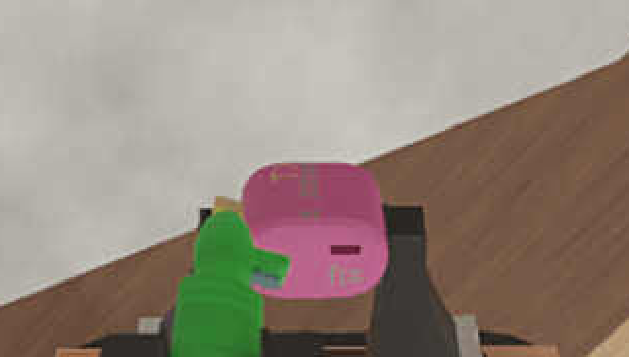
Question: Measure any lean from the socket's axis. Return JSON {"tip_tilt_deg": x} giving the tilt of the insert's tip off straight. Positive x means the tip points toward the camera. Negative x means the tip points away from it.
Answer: {"tip_tilt_deg": -3}
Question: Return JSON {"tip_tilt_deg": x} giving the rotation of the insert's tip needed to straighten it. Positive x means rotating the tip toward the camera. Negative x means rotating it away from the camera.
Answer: {"tip_tilt_deg": 3}
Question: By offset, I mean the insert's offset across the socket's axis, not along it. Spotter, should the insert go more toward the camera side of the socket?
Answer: No
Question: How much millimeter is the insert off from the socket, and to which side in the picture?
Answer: 18 mm to the left
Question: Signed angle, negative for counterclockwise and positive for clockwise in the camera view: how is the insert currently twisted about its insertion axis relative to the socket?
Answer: 19°
